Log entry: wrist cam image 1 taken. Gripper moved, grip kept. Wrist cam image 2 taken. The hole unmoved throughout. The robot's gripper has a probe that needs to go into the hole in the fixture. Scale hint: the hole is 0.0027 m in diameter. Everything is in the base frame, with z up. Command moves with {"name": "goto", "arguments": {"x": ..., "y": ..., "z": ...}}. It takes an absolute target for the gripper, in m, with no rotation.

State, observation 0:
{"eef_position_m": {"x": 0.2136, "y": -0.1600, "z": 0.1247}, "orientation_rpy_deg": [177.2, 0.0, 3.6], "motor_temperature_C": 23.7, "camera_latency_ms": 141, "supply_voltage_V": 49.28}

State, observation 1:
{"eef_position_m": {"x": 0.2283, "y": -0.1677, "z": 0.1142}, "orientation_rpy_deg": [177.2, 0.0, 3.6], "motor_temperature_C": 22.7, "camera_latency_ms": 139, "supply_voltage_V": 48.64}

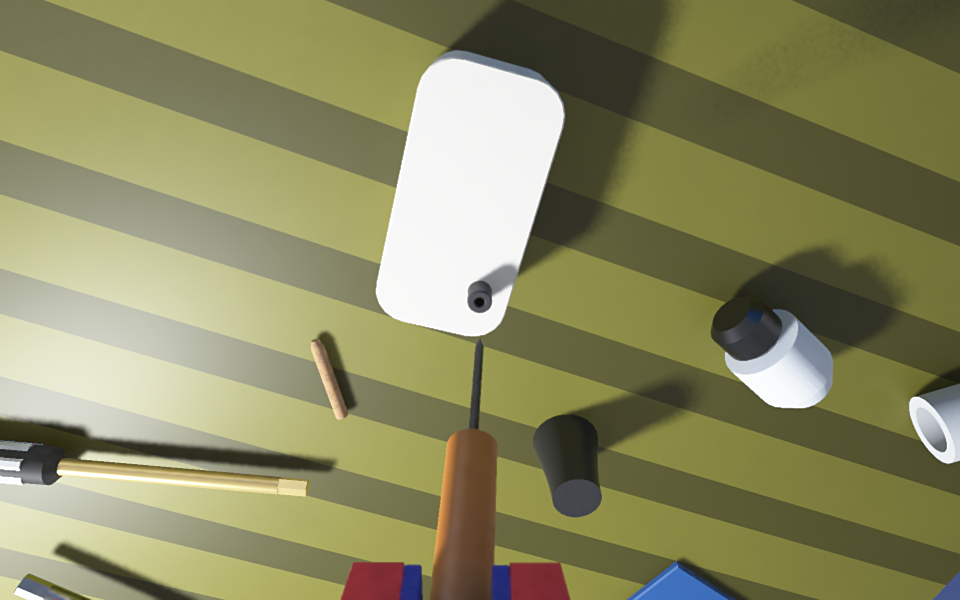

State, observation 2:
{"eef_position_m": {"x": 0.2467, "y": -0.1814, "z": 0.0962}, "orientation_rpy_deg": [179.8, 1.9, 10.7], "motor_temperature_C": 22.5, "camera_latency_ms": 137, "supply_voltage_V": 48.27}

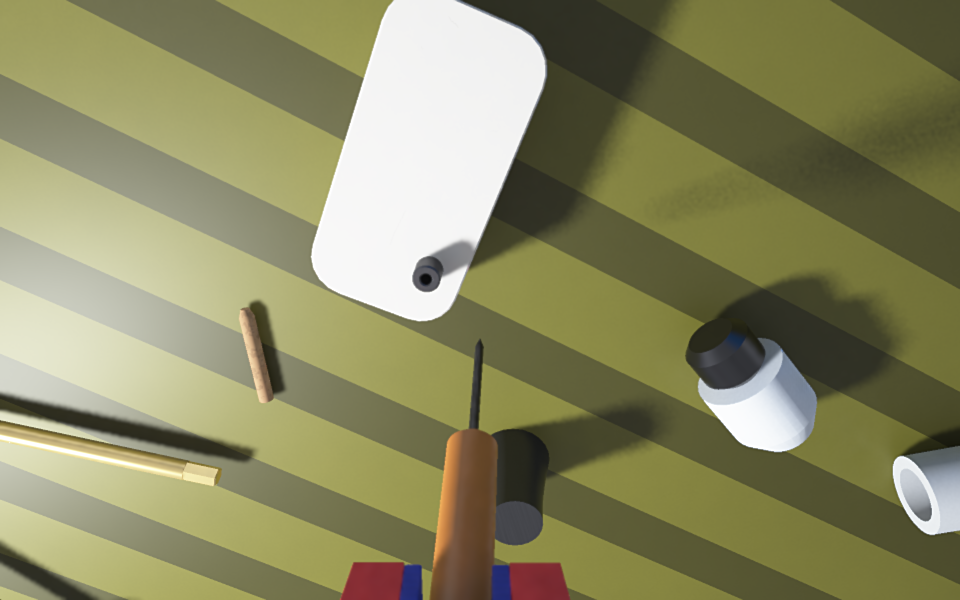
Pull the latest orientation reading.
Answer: [179.8, 1.9, 10.7]

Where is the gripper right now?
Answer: {"x": 0.2467, "y": -0.1814, "z": 0.0962}
